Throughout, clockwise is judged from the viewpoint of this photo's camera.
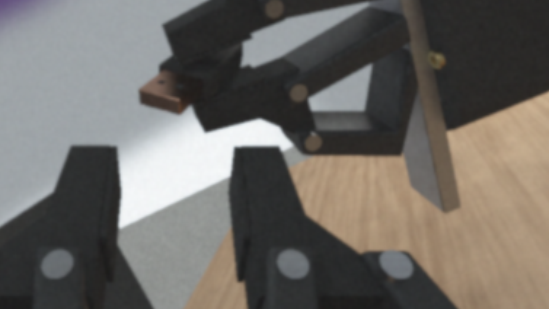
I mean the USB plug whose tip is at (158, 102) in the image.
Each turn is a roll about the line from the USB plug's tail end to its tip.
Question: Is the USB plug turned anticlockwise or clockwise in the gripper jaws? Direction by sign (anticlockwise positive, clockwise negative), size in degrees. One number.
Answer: -19
